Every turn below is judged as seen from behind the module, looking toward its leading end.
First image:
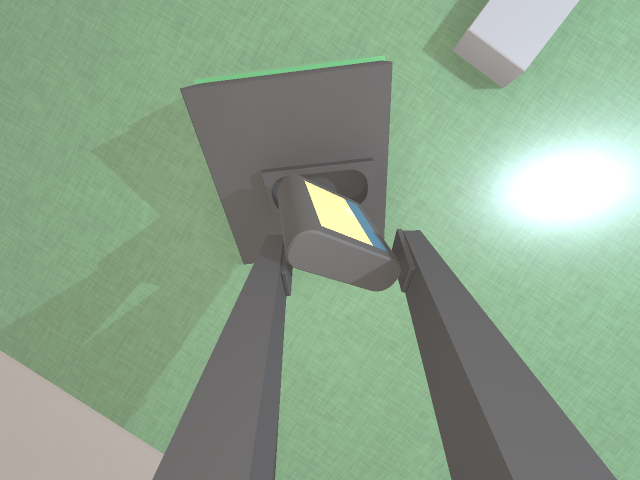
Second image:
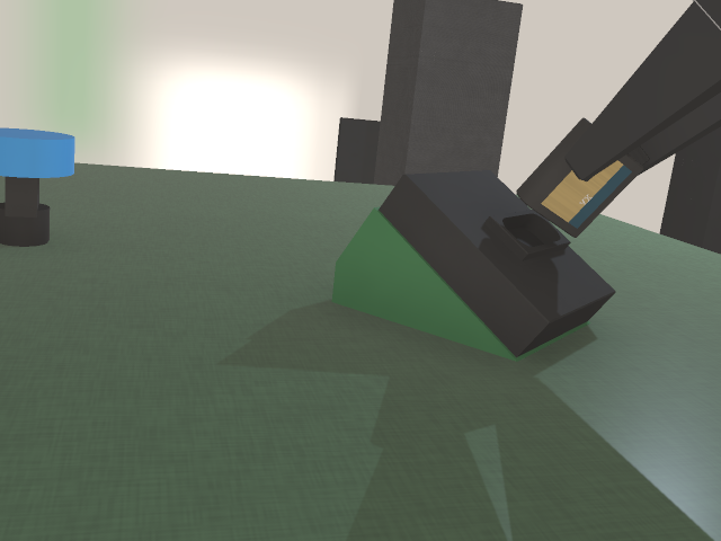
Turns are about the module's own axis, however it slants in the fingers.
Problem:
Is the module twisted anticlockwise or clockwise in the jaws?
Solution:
clockwise
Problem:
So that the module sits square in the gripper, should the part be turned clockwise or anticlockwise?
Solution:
anticlockwise
